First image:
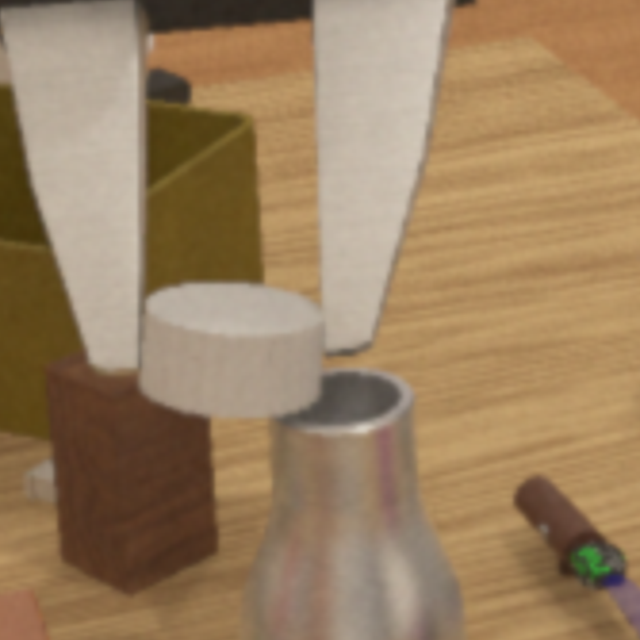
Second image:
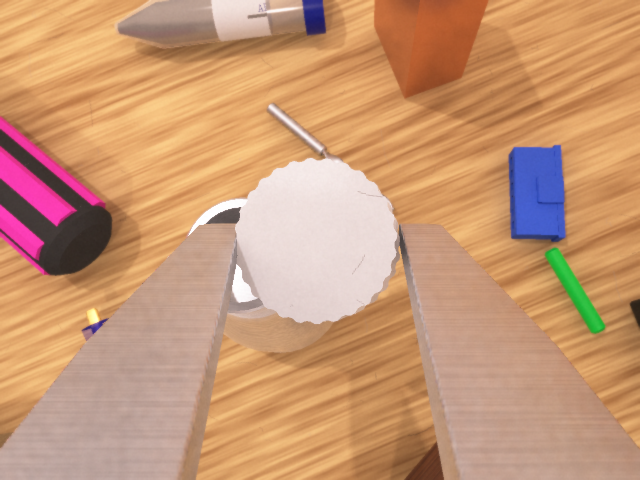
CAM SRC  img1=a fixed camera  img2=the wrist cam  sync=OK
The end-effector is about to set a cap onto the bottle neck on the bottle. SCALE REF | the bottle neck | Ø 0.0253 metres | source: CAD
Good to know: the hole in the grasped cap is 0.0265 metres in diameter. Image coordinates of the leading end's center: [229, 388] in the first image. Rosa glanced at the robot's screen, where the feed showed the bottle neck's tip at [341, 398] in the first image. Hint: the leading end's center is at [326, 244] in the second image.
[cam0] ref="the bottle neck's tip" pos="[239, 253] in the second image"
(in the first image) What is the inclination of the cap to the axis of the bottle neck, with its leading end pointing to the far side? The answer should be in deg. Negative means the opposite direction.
-7
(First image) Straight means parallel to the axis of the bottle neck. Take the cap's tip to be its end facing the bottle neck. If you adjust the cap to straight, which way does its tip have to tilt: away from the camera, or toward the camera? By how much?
Away from the camera, 7 degrees
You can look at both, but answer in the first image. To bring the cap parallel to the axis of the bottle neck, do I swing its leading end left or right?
right
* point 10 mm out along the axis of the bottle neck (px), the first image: [338, 344]
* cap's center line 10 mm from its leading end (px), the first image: [234, 331]
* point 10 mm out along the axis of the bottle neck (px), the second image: [229, 244]
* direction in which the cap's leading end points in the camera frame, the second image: [0.18, 0.07, 0.98]
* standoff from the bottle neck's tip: 3 mm
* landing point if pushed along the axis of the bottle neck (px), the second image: [327, 247]
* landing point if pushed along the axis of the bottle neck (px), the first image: [230, 403]
